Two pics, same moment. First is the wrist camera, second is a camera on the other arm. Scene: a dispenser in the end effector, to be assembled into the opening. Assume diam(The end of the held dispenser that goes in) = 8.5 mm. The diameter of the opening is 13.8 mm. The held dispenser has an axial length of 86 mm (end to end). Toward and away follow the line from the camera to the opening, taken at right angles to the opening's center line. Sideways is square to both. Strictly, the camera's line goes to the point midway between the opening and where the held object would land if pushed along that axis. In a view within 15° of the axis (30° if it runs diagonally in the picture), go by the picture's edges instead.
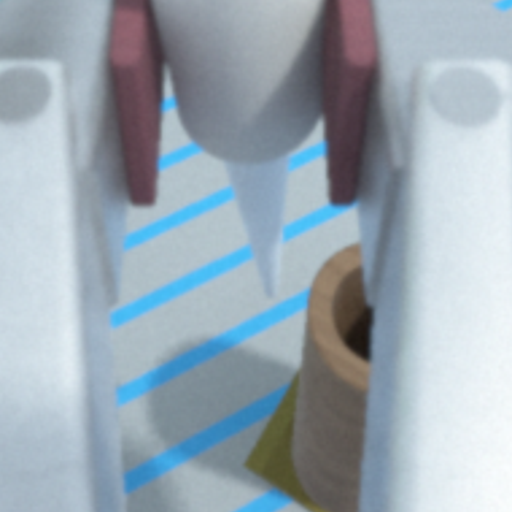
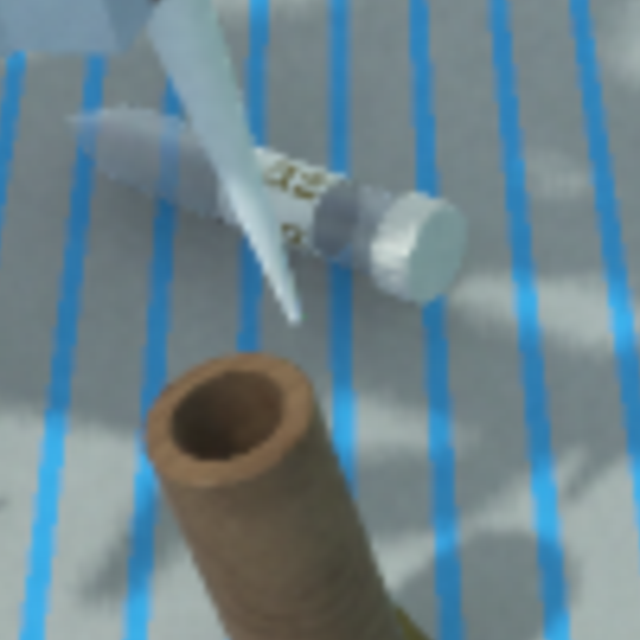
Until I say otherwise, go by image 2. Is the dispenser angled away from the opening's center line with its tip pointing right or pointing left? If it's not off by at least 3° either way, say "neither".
neither

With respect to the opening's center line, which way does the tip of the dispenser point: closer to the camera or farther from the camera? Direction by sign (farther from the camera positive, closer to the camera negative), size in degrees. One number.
-5

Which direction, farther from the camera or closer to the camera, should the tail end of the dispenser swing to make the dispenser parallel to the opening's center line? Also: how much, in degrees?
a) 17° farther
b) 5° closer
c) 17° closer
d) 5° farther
b

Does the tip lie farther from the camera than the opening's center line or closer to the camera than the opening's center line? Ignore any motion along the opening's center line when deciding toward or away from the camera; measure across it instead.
farther

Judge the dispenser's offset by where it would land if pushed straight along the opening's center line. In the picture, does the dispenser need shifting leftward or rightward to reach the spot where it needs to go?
It needs shifting leftward.
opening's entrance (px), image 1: (383, 312)
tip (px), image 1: (271, 291)
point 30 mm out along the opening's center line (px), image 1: (409, 199)
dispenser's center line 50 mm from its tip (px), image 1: (250, 101)
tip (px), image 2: (296, 317)
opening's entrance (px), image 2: (227, 415)
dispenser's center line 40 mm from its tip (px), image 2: (190, 44)
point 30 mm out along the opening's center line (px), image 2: (152, 228)
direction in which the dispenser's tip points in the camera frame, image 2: [0.21, 0.77, 0.61]
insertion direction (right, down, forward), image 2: [0.16, 0.72, 0.67]
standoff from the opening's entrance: 1.3 mm
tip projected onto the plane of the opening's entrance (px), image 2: (298, 324)
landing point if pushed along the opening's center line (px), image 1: (270, 296)
